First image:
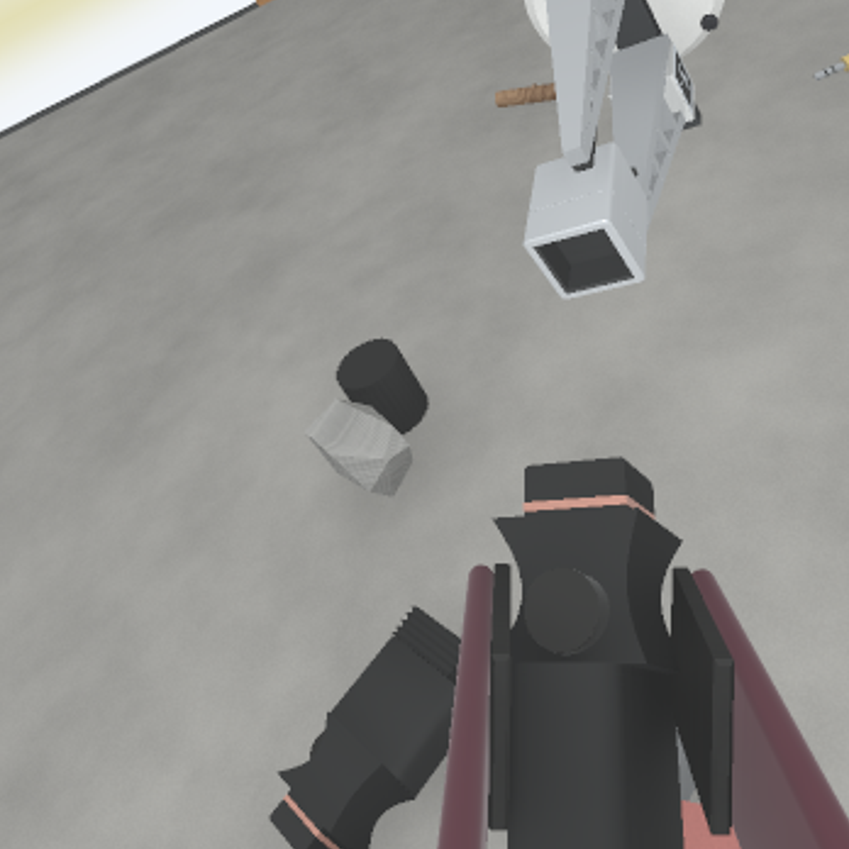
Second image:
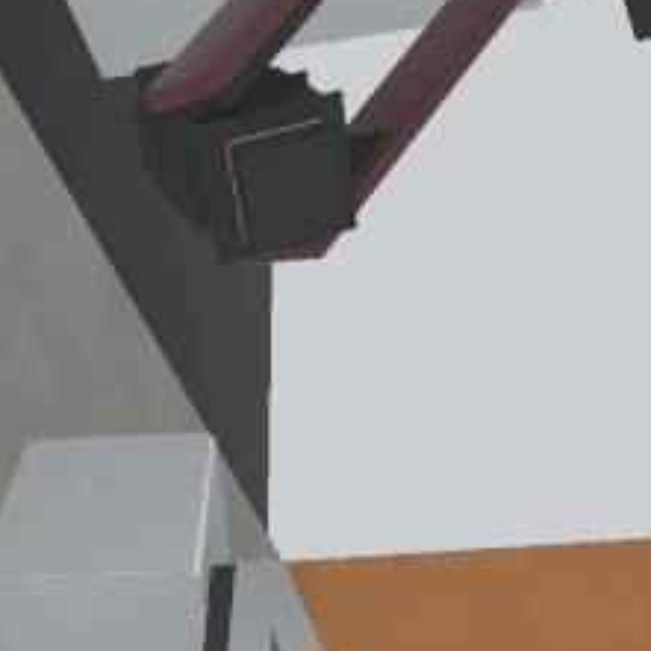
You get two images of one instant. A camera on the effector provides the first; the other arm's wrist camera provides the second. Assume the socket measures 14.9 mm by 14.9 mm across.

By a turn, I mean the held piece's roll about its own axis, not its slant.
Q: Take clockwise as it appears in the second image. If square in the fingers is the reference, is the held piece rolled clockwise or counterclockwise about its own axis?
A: clockwise
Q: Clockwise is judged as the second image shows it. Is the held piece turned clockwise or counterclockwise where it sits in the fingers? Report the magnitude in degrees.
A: clockwise, 23 degrees
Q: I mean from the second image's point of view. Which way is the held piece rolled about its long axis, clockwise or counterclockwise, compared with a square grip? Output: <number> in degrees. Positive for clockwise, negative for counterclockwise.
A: 23
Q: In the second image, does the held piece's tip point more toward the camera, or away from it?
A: toward
